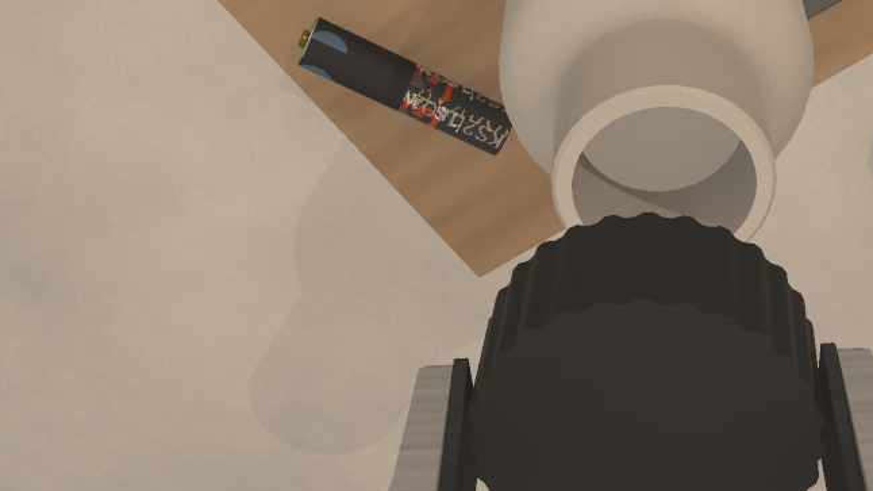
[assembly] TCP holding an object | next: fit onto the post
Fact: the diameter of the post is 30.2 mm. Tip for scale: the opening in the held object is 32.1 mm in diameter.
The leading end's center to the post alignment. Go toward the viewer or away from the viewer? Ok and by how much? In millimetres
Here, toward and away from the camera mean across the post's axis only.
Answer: Away, 5 mm
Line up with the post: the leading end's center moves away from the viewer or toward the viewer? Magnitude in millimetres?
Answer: Away, 5 mm
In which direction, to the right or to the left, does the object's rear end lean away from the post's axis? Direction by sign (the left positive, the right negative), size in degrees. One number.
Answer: 3
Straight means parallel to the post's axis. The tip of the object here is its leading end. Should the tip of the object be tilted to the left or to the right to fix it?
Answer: The tip should be tilted to the left.
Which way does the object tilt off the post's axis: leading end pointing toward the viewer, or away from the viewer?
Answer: Away
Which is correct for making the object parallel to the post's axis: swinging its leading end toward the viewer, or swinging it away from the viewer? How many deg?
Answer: Toward, 4°
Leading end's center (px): [649, 354]
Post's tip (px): [664, 188]
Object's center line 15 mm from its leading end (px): [645, 444]
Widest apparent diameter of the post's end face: 216 px
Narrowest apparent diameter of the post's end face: 182 px
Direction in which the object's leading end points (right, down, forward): [0.05, -0.61, 0.79]
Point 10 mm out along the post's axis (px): [667, 231]
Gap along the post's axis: 39 mm
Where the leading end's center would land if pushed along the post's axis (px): [640, 160]
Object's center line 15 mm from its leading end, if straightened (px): [654, 451]
